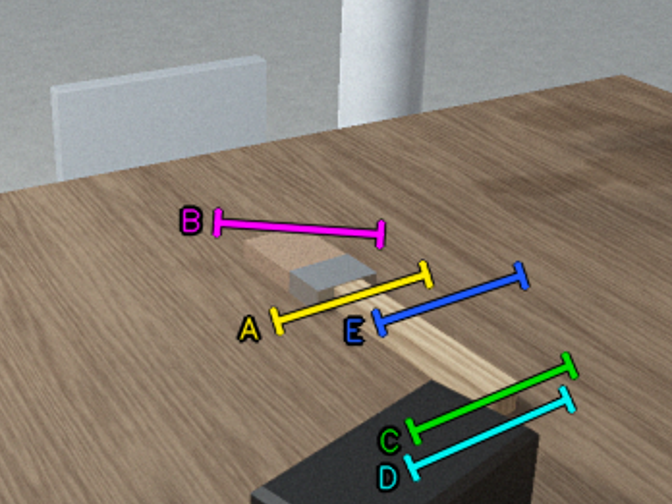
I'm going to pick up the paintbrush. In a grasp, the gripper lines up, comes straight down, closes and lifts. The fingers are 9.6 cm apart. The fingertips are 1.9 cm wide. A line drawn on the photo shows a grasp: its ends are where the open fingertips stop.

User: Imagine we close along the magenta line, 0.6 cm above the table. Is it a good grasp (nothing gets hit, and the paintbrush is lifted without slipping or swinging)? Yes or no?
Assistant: No
